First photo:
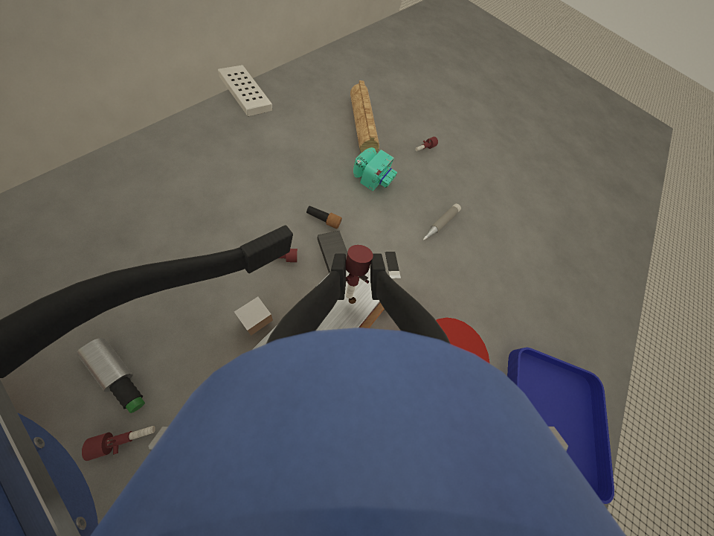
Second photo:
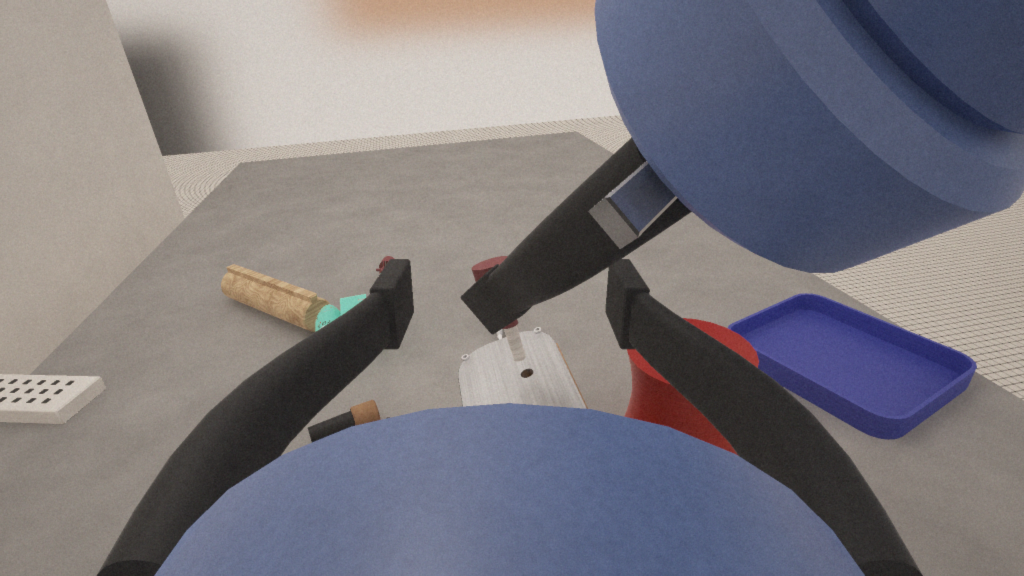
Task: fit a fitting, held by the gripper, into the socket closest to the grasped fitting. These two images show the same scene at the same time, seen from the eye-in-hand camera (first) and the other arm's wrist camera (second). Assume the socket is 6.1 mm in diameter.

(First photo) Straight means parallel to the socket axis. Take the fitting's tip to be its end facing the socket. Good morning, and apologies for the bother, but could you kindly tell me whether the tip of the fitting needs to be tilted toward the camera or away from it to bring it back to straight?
Away

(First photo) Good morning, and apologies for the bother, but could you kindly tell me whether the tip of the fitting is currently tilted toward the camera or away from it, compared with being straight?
Toward

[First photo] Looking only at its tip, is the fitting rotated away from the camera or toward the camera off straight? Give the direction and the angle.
Toward the camera, 8°

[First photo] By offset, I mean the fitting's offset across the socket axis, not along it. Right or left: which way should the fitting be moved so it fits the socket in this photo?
right

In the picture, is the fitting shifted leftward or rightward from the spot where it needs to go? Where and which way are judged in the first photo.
It's shifted leftward.

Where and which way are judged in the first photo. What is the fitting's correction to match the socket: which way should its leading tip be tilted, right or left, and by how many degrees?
Right, 11 degrees

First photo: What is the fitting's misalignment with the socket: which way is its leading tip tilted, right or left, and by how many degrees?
Left, 11 degrees

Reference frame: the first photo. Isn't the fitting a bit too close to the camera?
Yes

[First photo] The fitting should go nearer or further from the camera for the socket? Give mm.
Further, 1.8 mm.

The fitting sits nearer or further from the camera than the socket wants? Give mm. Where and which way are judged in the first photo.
Nearer, 1.8 mm.
